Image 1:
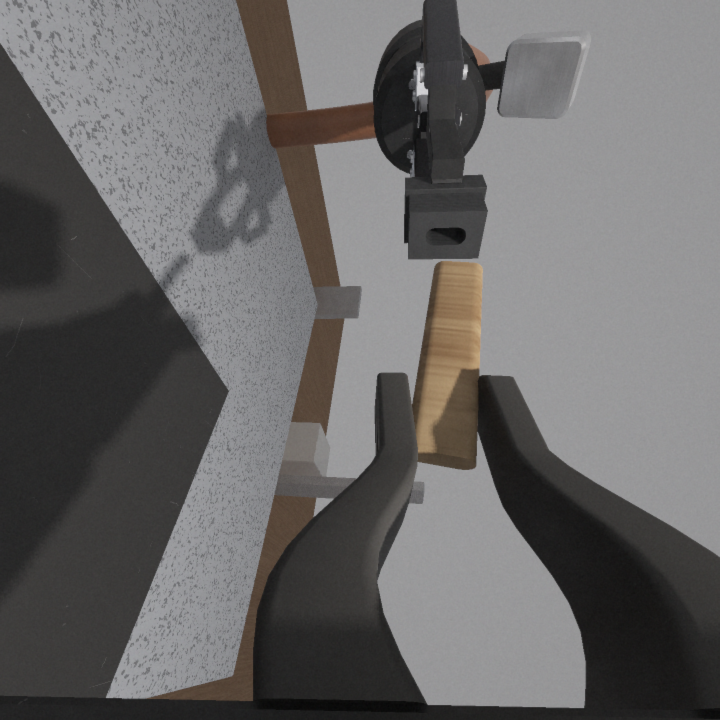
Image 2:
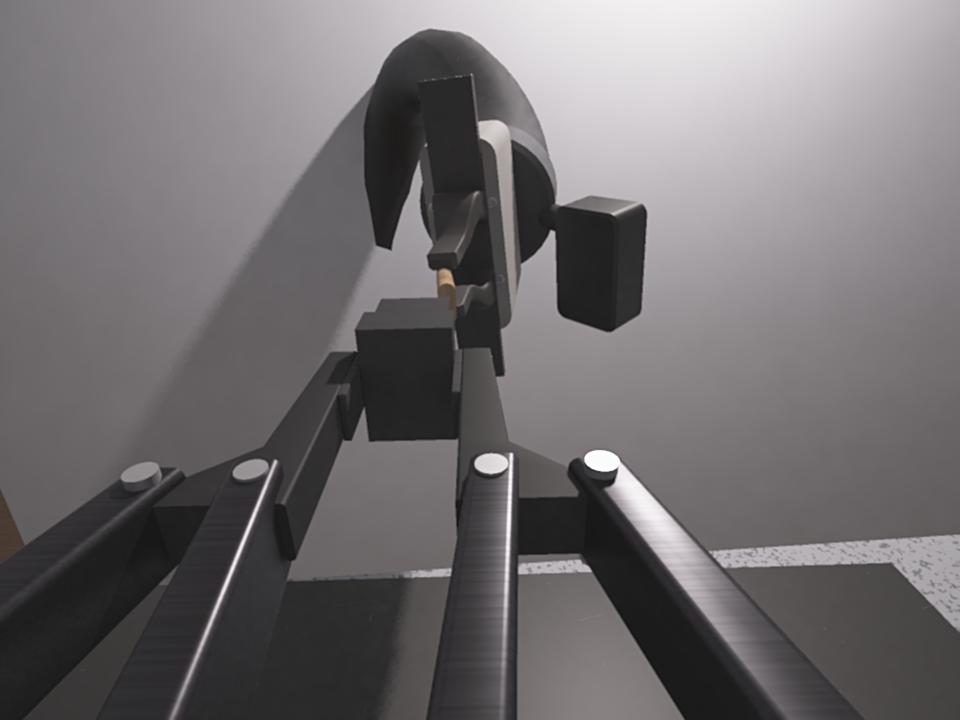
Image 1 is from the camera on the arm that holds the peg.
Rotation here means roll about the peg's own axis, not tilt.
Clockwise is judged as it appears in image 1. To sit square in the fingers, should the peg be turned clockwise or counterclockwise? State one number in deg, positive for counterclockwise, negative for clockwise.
-7
